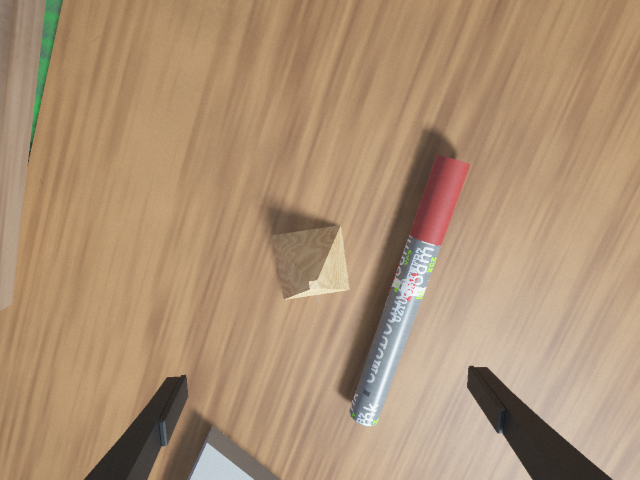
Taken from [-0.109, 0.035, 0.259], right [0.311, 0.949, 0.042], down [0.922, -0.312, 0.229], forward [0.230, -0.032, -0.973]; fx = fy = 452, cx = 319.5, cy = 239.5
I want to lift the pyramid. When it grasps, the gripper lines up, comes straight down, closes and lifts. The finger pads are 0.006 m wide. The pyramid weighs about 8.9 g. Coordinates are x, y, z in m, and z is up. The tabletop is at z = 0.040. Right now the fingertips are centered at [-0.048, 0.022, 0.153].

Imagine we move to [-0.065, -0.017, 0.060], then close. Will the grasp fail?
Yes.

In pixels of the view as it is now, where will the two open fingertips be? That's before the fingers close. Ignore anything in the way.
[143, 266] and [304, 263]

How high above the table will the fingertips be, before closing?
0.020 m
